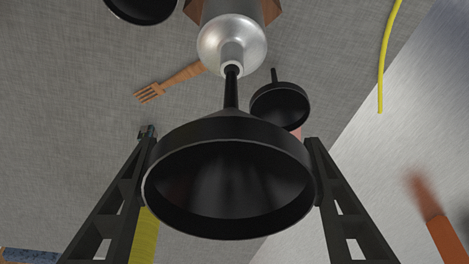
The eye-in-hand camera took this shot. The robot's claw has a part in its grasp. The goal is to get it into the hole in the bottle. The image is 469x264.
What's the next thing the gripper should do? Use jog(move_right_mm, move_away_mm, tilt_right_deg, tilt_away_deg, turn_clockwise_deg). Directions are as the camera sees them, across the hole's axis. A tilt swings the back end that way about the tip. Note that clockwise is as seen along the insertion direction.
jog(0.2, 11.1, 0, 0, 0)
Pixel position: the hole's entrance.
(231, 70)
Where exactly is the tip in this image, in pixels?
(231, 75)
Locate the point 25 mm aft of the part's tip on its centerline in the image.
(230, 105)
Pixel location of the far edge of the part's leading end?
(231, 80)
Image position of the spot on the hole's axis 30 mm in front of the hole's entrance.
(231, 101)
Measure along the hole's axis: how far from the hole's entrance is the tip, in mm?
21 mm
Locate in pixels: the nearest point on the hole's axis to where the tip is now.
(231, 92)
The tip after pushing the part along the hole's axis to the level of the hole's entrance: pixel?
(231, 54)
